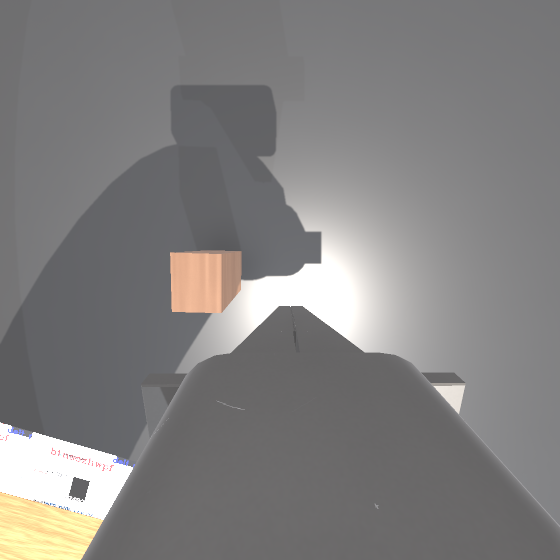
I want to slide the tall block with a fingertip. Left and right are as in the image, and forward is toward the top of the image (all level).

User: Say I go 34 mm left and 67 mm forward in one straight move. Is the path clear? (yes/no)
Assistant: yes
